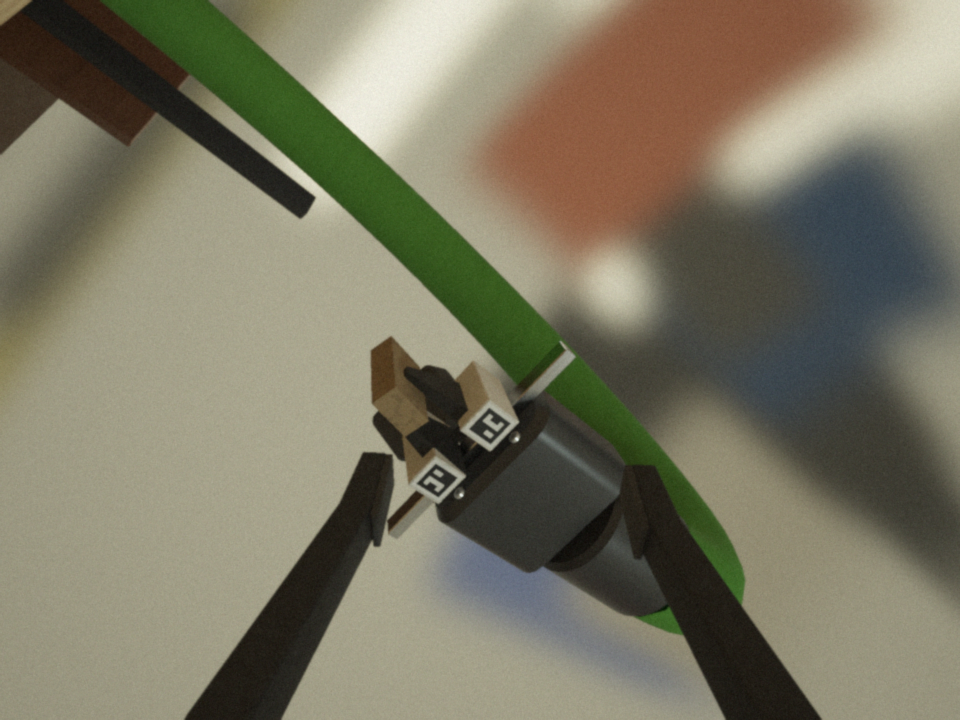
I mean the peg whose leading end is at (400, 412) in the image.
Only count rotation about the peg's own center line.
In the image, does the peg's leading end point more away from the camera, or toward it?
toward

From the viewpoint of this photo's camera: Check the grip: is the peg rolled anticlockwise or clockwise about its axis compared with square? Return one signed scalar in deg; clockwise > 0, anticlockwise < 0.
12
